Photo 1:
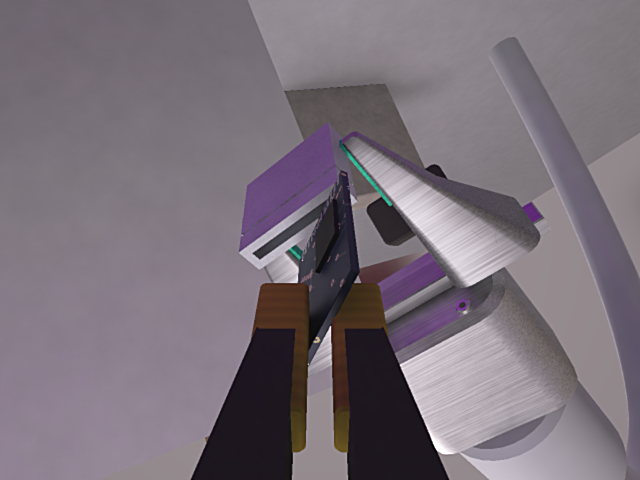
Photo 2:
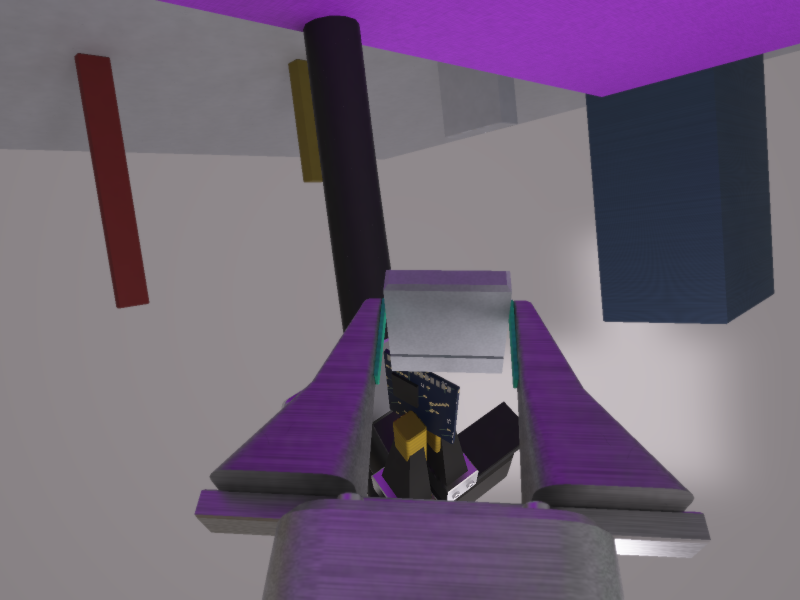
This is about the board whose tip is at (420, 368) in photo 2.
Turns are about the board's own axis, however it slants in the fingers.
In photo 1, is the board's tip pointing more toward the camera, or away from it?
away
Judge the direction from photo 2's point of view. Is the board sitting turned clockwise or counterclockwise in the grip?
counterclockwise
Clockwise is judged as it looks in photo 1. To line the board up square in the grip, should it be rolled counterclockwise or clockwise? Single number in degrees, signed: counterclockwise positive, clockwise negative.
22.3
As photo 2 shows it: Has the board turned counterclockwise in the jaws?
yes
